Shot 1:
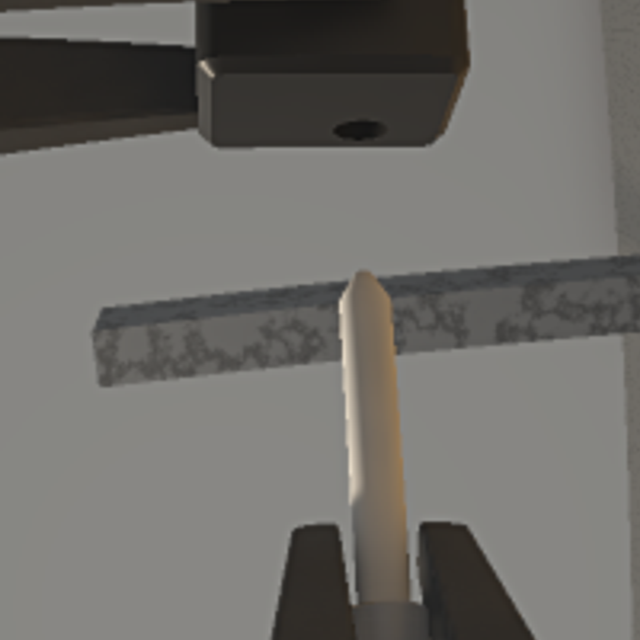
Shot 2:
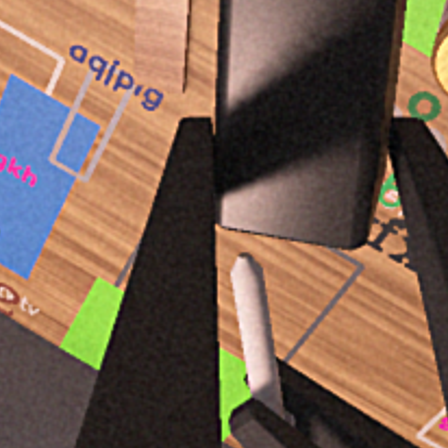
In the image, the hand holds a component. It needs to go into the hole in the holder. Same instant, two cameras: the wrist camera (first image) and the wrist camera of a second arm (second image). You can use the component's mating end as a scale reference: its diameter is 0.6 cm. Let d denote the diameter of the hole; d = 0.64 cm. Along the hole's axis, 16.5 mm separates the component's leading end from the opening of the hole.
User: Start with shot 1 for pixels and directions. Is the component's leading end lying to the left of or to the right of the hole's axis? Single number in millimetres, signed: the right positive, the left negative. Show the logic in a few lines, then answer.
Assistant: Leading end at [363, 274], hole at [360, 130]
Gap along the axis ≈ 16.5 mm
Pushed straight in, it lands at [357, 143]
Its miss has a component of 4.4 px to the left
Scale that way ≈ 8.46 px/mm
Offset = 4.4 / 8.46 = 0.5 mm
=> -0.5

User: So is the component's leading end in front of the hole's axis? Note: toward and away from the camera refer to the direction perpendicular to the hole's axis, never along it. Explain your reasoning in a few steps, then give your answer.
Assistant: Shot 1: leading end at [363, 274], hole at [360, 130]
Shot 2: leading end at [244, 255], hole at [273, 180]
Let g be the gap along the axis, d the offset away from shot 1's camera, and s the offset to the right in shot 1
s ≈ -0.5 mm
In shot 1 it looks 17.0 mm out along the axis: 0.93 g + 0.36 d = 17.0
In shot 2 it looks -4.3 mm across the axis (right is positive): -0.96 d + 0.27 s = -4.3
Solving: g = 16.6 mm, d = 4.3 mm
=> no

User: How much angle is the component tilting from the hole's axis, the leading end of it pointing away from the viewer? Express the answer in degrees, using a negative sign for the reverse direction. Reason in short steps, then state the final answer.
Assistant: If it were straight, the component would be seen about 74° from end-on
It's seen about 63° from end-on
Its tail end leans 74 - 63 = 11° toward the viewer, so its leading end points away from the viewer
=> 11

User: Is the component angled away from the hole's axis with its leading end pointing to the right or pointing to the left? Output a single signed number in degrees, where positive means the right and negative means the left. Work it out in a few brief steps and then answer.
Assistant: Leading end at [363, 274]
30 mm back along its center line: [379, 517]
If it were straight, that would be at [373, 528]
The difference has a component of 6.5 px to the right
At about 8.89 px/mm, that's 6.5 / 8.89 = 0.7 mm
Its tail end leans asin(0.7 / 30) = 1° that way, so its leading end points to the left
=> -1
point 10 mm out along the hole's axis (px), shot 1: [364, 210]
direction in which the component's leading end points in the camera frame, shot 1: [-0.03, -0.97, 0.25]
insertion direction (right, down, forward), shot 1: [-0.02, -1.00, 0.06]
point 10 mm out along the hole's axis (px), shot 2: [270, 229]
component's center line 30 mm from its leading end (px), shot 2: [264, 381]
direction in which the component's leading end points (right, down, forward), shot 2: [-0.16, -0.88, -0.44]
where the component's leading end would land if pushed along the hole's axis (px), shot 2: [249, 176]

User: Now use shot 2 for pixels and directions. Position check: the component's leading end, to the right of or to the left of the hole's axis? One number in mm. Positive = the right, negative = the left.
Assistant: -4.3

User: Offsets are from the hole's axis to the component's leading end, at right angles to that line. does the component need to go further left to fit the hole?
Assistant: no
